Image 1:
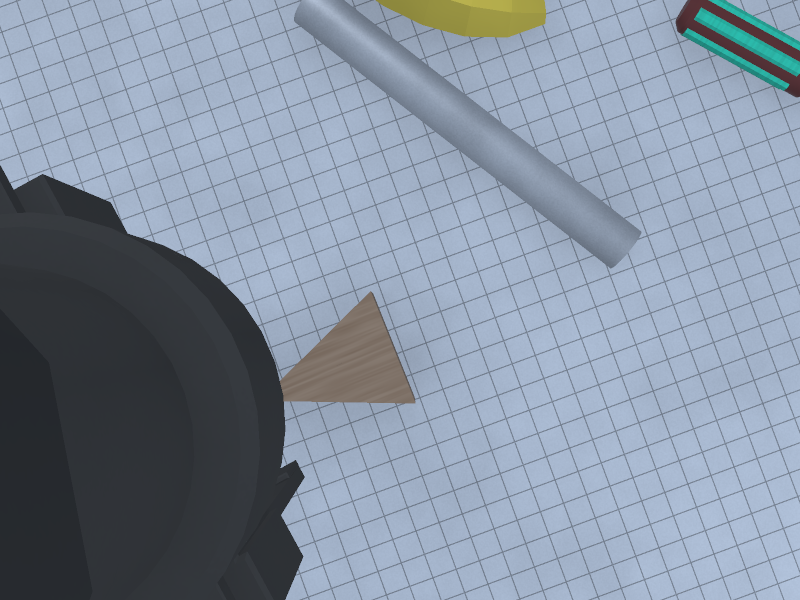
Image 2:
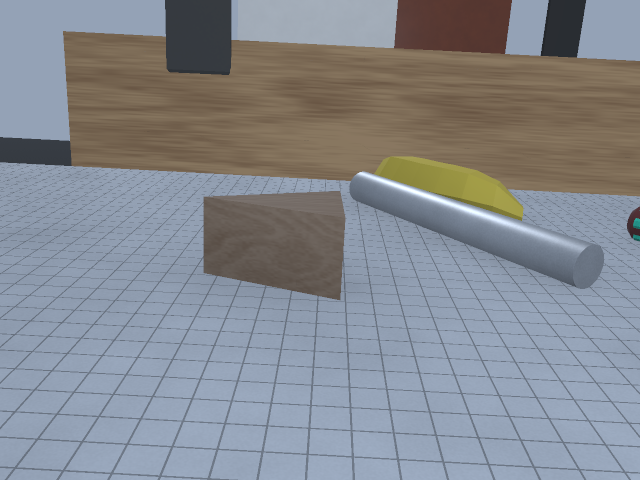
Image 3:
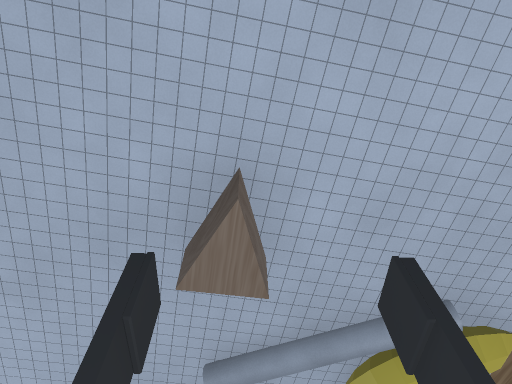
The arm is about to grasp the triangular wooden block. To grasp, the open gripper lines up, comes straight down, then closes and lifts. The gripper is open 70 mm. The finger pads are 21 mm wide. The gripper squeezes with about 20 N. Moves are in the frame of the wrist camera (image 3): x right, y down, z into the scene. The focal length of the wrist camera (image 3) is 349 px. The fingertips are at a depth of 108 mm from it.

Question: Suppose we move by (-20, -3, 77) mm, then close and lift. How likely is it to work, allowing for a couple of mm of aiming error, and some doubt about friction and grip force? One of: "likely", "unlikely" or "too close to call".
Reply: likely

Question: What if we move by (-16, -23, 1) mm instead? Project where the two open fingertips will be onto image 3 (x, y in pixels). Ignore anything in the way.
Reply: (106, 202) and (331, 207)

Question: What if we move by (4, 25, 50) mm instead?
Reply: (199, 306) and (353, 308)

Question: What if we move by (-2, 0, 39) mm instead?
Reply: (179, 255) and (345, 257)
